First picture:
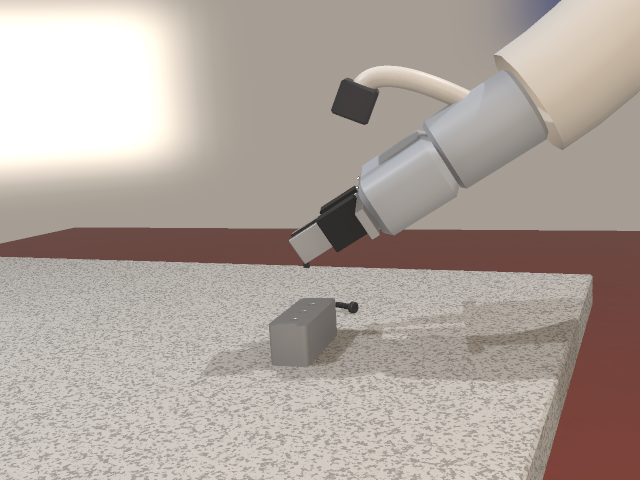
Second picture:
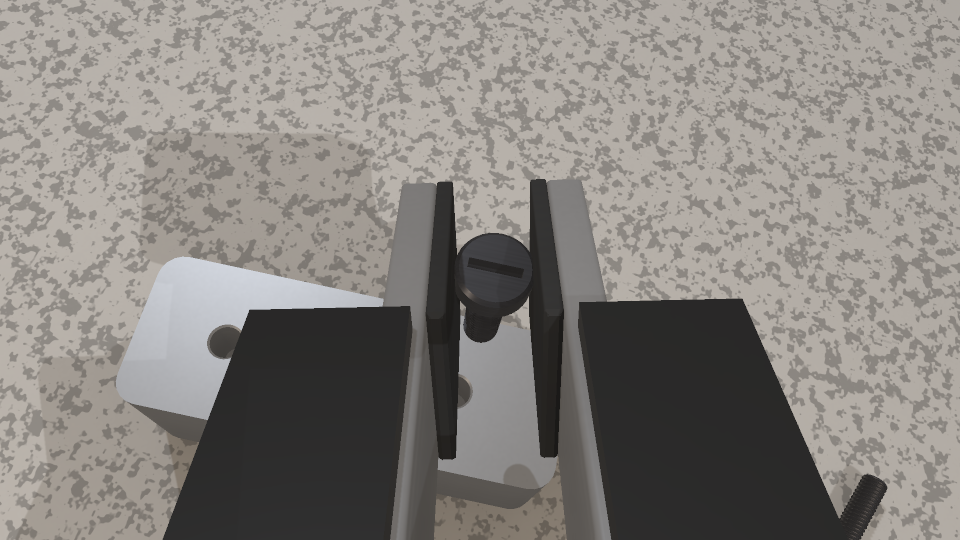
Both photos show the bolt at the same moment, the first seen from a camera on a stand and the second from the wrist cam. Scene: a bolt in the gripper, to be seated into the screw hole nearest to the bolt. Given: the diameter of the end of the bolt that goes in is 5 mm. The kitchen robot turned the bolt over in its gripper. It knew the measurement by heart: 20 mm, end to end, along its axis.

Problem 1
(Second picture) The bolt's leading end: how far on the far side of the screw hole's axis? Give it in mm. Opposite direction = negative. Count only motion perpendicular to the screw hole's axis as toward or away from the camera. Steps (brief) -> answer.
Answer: The second picture: tip at [480, 326], screw hole at [454, 391]
The first picture: tip at [306, 267], screw hole at [311, 304]
Let g be the gap along the axis, d the offset away from the second picture's camera, and s the offset to the right in the second picture
s ≈ 1.6 mm
In the second picture it looks 9.4 mm out along the axis: 0.26 g + 0.97 d - 0.02 s = 9.4
In the first picture it looks 26.6 mm out along the axis: 0.97 g + 0.08 d + 0.23 s = 26.6
Solving: g = 26.8 mm, d = 2.5 mm
Answer: 2.5
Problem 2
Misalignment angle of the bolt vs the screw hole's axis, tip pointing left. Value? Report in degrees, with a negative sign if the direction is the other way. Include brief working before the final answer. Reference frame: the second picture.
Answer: Tip at [480, 326]
20 mm back along its center line: [495, 269]
If it were straight, that would be at [495, 269]
The difference has a component of 0.0 px right
At about 8.65 px/mm, that's 0.0 / 8.65 = 0.0 mm
Its upper end leans asin(0.0 / 20) = 0° that way
Answer: 0
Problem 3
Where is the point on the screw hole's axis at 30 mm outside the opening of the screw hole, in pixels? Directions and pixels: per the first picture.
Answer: [309, 263]
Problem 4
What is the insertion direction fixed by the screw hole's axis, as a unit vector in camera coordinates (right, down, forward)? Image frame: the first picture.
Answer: [0.06, 0.99, 0.16]
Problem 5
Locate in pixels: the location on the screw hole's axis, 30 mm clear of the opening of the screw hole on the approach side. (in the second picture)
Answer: [466, 333]
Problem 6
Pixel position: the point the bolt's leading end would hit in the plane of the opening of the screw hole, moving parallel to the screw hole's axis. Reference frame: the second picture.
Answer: [467, 378]
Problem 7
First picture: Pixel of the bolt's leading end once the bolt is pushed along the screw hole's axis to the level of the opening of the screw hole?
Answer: [308, 303]
